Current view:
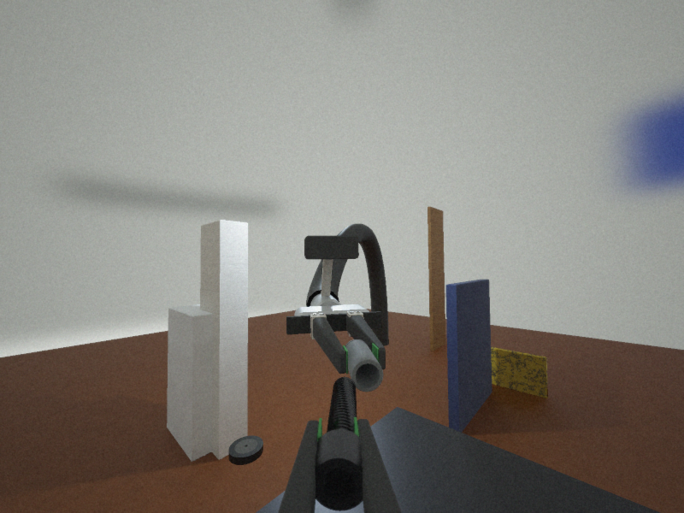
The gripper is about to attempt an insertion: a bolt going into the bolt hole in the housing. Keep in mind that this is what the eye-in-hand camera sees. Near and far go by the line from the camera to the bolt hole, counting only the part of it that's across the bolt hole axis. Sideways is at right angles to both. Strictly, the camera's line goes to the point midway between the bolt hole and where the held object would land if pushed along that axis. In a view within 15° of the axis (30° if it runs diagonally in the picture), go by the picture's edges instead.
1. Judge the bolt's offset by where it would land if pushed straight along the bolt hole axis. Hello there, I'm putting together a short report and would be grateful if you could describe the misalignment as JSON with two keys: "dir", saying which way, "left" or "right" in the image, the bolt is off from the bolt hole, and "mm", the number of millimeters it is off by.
{"dir": "left", "mm": 17.7}
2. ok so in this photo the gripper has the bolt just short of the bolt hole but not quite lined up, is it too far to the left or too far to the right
too far to the left
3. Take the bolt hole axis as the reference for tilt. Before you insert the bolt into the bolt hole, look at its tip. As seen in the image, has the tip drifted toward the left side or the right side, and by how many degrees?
The right side, 9 degrees
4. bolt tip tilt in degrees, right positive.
9
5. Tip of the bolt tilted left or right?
Right
